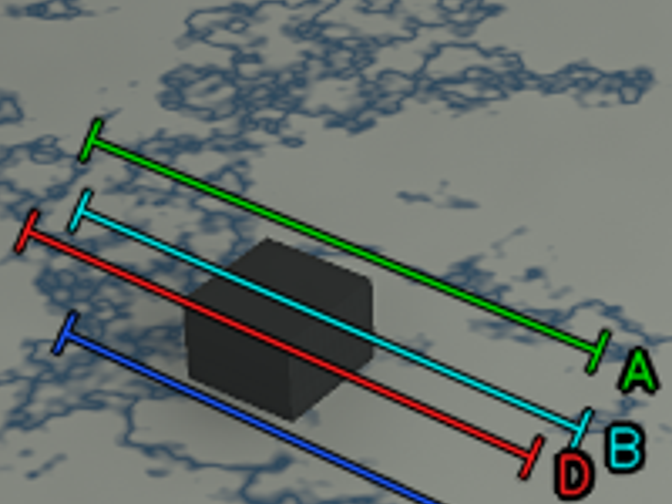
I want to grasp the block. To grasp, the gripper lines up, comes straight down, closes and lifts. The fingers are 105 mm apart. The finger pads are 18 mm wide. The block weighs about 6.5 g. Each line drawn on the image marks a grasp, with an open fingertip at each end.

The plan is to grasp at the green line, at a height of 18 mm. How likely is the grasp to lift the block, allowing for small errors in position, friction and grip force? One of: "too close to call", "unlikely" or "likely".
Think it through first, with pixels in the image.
Open fingertips: (90, 140) and (598, 351)
Way in: clear.
Between the pads: nothing. They close 3 mm short of it.
Answer: unlikely
